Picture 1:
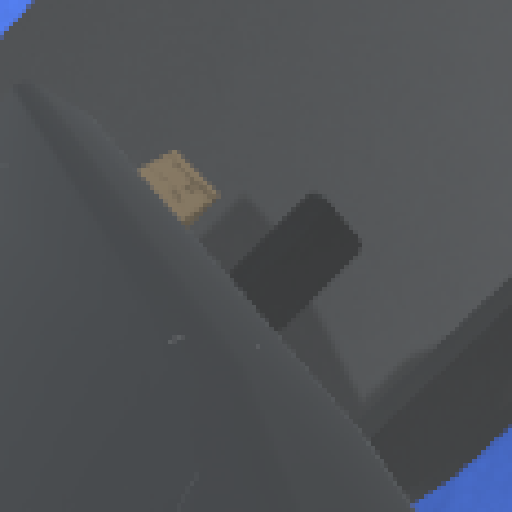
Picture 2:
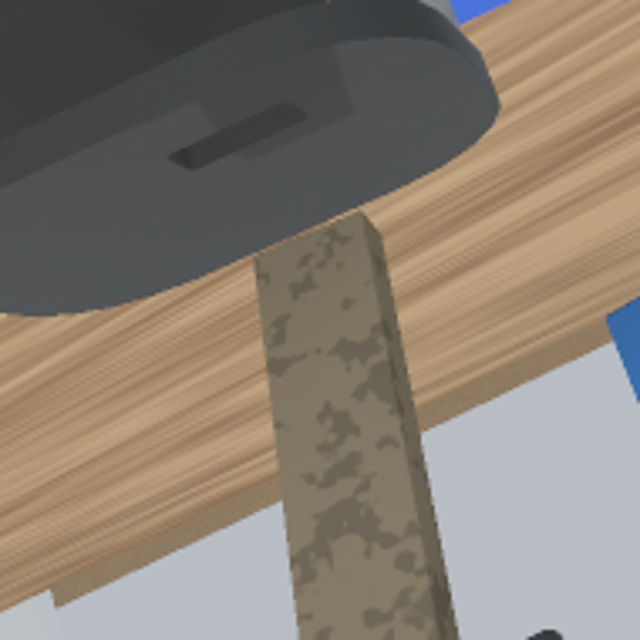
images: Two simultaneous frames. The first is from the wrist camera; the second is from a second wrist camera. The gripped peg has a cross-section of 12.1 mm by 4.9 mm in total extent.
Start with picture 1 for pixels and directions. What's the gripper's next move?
Tilt the gripped peg's back end 12° up in the image and 21° away from the camera, pivoting on its tip. Move the gripped peg 1 mm down in the image and 6 mm toward the camera. Then push it straight in.
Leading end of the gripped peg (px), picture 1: [144, 227]
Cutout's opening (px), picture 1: [280, 276]
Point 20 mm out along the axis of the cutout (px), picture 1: [151, 237]
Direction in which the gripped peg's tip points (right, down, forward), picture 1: [0.31, -0.07, 0.95]
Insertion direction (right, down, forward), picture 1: [0.57, 0.22, 0.79]
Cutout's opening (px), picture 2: [238, 136]
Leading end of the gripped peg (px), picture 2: [317, 245]
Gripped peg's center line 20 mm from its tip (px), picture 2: [343, 412]
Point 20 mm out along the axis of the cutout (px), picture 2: [298, 323]
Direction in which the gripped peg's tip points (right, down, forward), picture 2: [-0.16, -0.68, 0.71]
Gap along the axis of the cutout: 12 mm
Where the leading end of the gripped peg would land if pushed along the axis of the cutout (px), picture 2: [281, 138]
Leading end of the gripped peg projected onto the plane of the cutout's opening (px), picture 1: [219, 250]
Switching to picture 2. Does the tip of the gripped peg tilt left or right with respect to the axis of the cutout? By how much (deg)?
8° right
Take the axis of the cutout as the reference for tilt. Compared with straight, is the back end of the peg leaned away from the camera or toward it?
Toward the camera
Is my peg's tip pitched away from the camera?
Yes.
